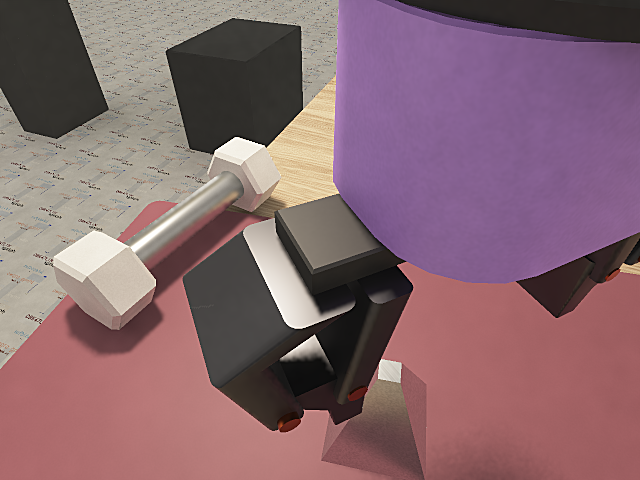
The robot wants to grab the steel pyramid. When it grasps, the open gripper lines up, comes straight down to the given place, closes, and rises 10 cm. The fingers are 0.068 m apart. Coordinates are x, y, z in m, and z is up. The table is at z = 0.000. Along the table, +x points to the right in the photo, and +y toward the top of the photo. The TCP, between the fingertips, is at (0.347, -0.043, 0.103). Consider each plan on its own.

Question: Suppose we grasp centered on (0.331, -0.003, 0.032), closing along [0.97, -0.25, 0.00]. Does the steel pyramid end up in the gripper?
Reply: No

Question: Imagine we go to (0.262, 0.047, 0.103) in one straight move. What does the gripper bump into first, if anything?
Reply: Nothing
